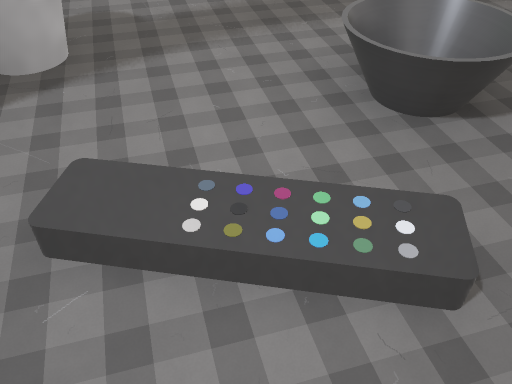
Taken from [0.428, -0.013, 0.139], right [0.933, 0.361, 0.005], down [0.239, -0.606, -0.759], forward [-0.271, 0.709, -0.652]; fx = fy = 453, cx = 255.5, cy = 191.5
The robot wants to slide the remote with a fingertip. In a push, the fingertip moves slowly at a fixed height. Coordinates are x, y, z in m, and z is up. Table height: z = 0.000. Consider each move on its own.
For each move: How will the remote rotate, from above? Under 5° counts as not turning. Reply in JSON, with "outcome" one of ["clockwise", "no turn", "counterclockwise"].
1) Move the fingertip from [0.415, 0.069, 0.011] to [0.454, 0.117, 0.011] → {"outcome": "counterclockwise"}
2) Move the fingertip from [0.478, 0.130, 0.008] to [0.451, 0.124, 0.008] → {"outcome": "no turn"}
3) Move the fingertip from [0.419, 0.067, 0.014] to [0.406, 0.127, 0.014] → {"outcome": "counterclockwise"}
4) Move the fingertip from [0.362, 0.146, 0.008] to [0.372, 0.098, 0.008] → {"outcome": "counterclockwise"}
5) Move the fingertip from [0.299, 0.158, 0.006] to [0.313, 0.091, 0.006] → {"outcome": "counterclockwise"}
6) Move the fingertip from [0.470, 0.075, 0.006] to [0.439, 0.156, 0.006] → {"outcome": "counterclockwise"}
